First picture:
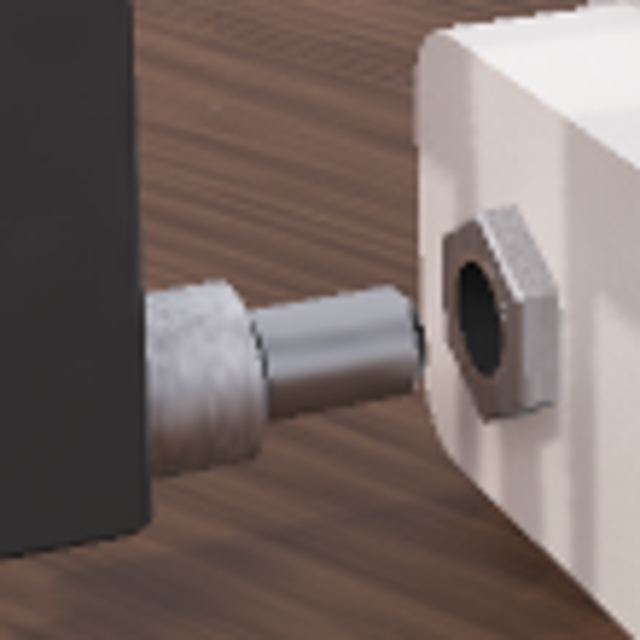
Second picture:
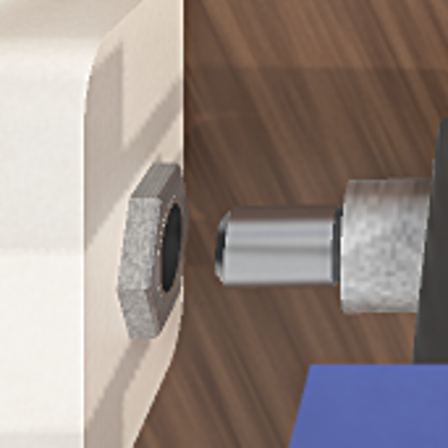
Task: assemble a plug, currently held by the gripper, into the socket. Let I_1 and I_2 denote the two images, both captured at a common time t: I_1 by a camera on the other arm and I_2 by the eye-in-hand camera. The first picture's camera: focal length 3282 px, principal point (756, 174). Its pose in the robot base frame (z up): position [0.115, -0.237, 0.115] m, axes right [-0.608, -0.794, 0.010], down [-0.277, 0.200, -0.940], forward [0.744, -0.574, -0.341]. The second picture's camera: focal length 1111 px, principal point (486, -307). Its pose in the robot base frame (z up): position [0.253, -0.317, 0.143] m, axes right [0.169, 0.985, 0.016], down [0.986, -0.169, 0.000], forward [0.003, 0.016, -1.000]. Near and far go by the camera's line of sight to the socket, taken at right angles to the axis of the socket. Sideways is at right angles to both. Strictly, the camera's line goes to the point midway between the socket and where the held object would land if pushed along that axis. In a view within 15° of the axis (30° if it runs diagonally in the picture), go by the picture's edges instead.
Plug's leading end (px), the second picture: (221, 246)
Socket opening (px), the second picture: (171, 247)
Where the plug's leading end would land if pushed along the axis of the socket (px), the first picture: (477, 326)
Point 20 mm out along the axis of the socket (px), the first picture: (225, 365)
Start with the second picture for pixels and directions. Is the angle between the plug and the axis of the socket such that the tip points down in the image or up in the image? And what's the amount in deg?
0°
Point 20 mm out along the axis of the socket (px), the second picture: (352, 245)
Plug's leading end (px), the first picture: (412, 338)
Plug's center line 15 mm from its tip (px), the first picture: (220, 373)
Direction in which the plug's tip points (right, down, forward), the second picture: [-1.00, 0.01, -0.01]
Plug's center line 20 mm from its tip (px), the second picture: (401, 244)
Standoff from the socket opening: 5.3 mm
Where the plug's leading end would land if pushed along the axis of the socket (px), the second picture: (172, 247)
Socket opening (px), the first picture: (479, 319)
